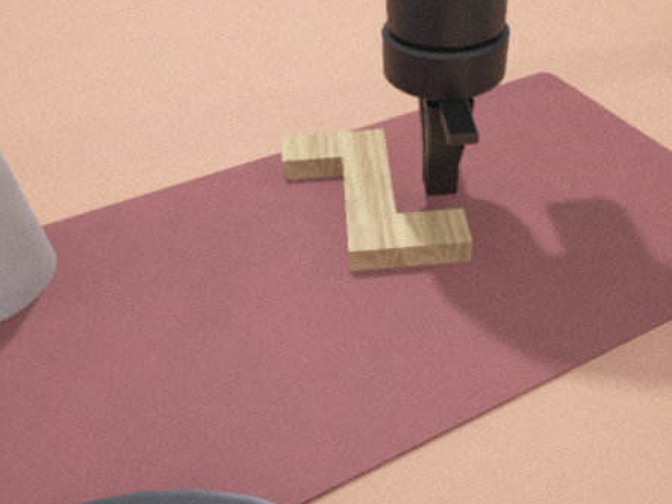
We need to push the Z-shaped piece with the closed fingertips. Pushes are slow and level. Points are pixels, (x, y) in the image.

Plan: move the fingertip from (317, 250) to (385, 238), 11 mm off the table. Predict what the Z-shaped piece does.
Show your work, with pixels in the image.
In the image, it goes mostly right.
The center of mass is at (368, 193).
The push's line passes below the center of mass.
Pushing right, below the center of mass, turns it counterclockwise.
Answer: It slides, and turns counterclockwise by about 20° (seen from above).
